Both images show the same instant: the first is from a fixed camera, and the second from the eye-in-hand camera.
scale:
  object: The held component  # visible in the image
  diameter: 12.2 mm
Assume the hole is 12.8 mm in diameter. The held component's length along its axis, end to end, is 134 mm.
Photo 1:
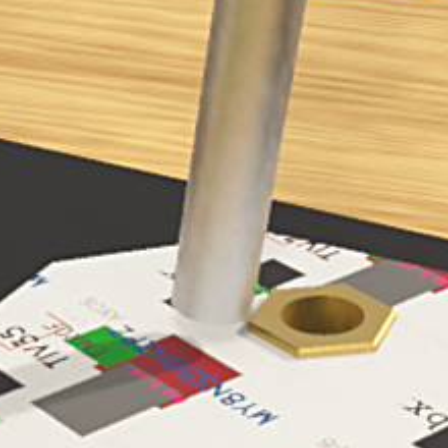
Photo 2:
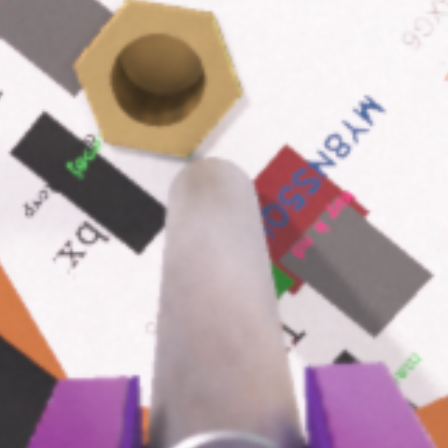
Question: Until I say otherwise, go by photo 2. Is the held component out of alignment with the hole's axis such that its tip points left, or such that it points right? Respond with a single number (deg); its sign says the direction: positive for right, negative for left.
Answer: -1
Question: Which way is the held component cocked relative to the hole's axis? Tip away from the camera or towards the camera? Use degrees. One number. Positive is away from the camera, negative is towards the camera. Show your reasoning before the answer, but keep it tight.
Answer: If it were straight, the held component would be seen about 18° from end-on
It's seen about 9° from end-on
Its tail end leans 18 - 9 = 9° towards the camera, so its tip points away from the camera
=> 9
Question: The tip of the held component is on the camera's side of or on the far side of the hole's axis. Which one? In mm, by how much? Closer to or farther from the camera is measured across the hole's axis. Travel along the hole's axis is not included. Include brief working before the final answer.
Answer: Photo 2: tip at (212, 201), hole at (158, 80)
Photo 1: tip at (211, 303), hole at (322, 315)
Let g be the gap along the axis, d the offset away from photo 2's camera, and s the offset to the right in photo 2
s ≈ 9.4 mm
In photo 2 it looks 14.4 mm out along the axis: 0.25 g + 0.97 d - 0.07 s = 14.4
In photo 1 it looks 1.2 mm out along the axis: 0.88 g + 0.12 d - 0.45 s = 1.2
Solving: g = 4.2 mm, d = 14.4 mm
=> 14.4 mm to the far side
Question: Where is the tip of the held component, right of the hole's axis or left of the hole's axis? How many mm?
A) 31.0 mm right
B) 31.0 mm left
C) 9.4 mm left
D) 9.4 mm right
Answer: D
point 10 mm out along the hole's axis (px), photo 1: (324, 254)
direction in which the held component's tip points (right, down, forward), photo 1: [-0.12, 0.78, 0.61]
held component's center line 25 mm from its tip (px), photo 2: (213, 234)
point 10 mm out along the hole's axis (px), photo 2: (154, 99)
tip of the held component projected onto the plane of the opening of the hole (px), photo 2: (212, 192)
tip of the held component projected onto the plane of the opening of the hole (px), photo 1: (211, 329)
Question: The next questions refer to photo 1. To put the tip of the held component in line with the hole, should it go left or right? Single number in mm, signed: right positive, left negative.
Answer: 16.5
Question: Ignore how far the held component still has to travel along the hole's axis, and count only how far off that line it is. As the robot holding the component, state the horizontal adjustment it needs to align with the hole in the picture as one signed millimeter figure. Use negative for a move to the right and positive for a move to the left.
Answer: -16.5 mm
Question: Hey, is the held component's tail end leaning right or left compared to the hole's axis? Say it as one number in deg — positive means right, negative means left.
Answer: 8
